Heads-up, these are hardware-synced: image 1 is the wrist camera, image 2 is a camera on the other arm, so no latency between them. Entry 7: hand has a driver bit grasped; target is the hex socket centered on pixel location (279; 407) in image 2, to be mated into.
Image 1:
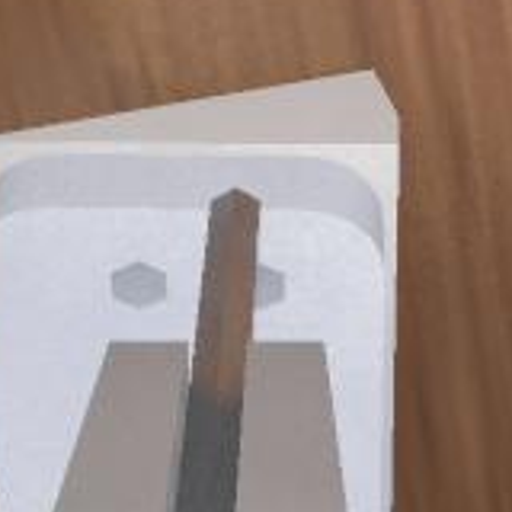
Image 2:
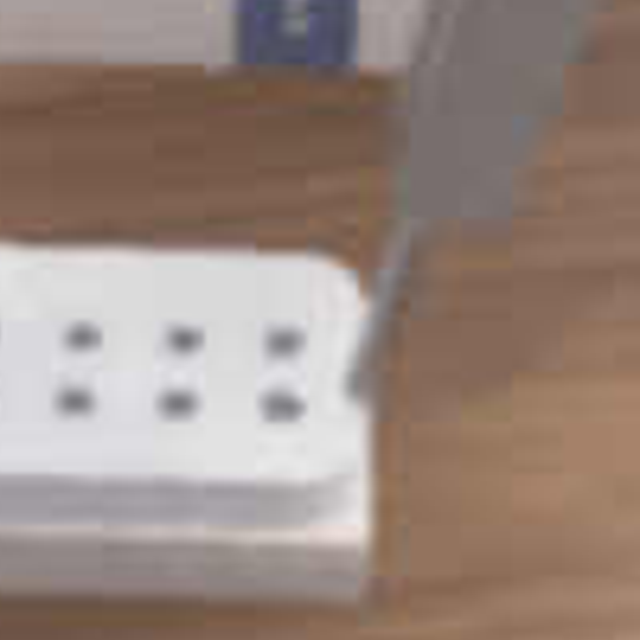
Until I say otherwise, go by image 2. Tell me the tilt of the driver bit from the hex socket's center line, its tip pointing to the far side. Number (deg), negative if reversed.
+1
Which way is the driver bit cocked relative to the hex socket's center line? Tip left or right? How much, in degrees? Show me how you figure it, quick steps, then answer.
Tip at (362, 394)
20 mm back along its center line: (409, 261)
If it were straight, that would be at (369, 255)
The difference has a component of 40.5 px right
At about 9.44 px/mm, that's 40.5 / 9.44 = 4.3 mm
Its back end leans asin(4.3 / 20) = 12° that way, so its tip points left
Final answer: 12° left
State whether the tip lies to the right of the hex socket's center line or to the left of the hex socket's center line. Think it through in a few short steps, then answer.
Tip at (362, 394), hex socket at (279, 407)
Gap along the axis ≈ 0.6 mm
Pushed straight in, it lands at (362, 398)
Its miss has a component of 82.1 px right
Scale that way ≈ 8.92 px/mm
Offset = 82.1 / 8.92 = 9.2 mm
Final answer: Right
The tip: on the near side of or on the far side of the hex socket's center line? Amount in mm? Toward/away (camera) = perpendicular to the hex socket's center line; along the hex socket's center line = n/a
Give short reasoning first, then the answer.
Image 2: tip at (362, 394), hex socket at (279, 407)
Image 1: tip at (235, 211), hex socket at (257, 286)
Let g be the gap along the axis, d the offset away from image 2's camera, and s the offset to the right in image 2
s ≈ 9.2 mm
In image 2 it looks 1.6 mm out along the axis: 0.73 g + 0.68 d - 0.02 s = 1.6
In image 1 it looks -2.3 mm across the axis (right is positive): -1.0 d - 0.06 s = -2.3
Solving: g = 0.8 mm, d = 1.7 mm
Final answer: 1.7 mm to the far side
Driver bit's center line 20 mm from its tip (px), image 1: (225, 327)
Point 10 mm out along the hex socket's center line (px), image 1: (252, 364)
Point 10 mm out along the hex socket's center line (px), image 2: (280, 339)
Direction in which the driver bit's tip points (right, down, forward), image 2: [-0.22, 0.65, 0.73]
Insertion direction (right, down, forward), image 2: [-0.01, 0.68, 0.73]
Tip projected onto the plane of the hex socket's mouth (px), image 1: (236, 207)
